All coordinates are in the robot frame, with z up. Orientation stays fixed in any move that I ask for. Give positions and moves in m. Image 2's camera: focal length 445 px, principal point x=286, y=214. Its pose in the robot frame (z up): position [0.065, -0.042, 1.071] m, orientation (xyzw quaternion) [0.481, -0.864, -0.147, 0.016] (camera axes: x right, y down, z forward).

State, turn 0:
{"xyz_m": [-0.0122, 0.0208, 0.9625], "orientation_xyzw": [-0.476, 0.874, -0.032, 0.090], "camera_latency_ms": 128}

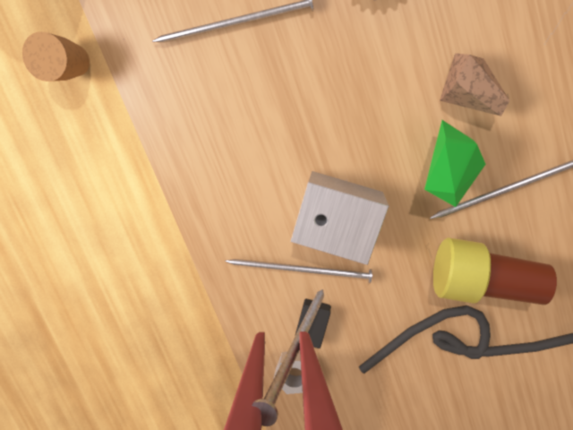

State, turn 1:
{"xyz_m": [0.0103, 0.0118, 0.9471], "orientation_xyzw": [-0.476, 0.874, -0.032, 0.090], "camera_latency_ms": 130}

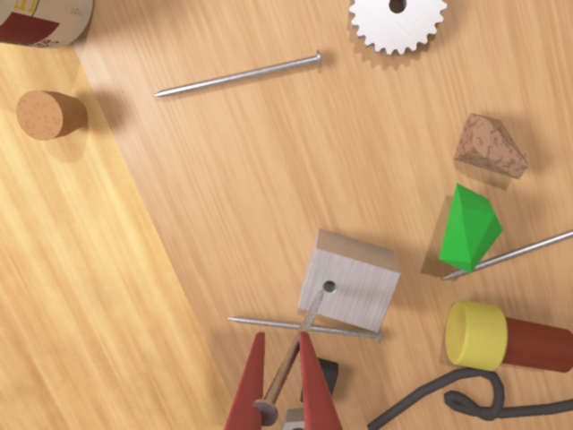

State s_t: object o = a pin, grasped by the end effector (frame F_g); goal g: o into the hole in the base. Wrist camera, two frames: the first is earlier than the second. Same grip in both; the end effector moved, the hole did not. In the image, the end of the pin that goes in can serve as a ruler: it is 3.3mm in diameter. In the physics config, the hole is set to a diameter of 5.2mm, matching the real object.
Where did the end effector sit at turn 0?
[-0.0122, 0.0208, 0.9625]
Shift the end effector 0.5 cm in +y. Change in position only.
[0.0000, 0.0050, 0.0000]
